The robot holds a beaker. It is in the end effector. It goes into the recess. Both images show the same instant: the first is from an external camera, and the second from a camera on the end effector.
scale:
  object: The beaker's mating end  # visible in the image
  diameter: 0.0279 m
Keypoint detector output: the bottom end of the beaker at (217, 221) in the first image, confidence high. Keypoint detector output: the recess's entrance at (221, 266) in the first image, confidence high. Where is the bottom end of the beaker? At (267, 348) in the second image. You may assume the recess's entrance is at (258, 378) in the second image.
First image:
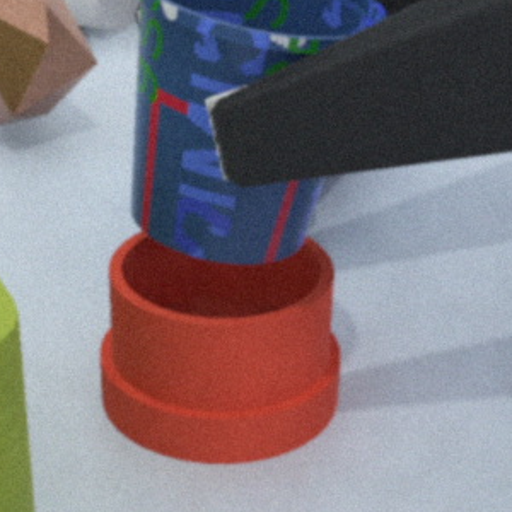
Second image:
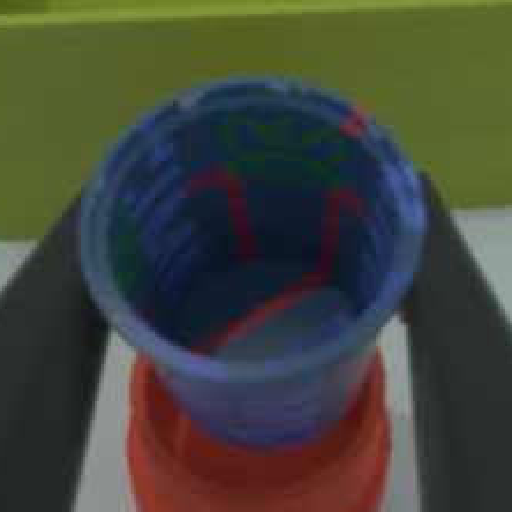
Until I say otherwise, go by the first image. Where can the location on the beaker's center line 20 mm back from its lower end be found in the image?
(240, 102)

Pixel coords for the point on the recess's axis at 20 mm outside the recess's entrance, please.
(223, 151)

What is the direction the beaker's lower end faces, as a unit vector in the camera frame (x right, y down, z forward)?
[-0.19, 0.82, 0.54]

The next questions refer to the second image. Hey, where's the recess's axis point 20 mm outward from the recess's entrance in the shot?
(257, 298)

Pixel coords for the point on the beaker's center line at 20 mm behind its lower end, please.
(260, 283)

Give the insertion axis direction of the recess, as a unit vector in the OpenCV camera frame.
[-0.04, 0.72, 0.70]

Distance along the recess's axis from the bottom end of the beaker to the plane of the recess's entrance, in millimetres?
7.6 mm

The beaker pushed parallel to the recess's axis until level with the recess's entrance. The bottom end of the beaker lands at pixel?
(268, 377)

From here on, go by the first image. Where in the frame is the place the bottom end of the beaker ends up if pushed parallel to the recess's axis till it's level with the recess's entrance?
(217, 263)

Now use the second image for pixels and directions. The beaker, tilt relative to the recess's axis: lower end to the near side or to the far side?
Far side

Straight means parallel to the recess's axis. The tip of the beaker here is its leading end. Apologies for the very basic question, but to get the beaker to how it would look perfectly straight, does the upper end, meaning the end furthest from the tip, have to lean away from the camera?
Yes

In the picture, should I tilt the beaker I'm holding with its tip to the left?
Yes
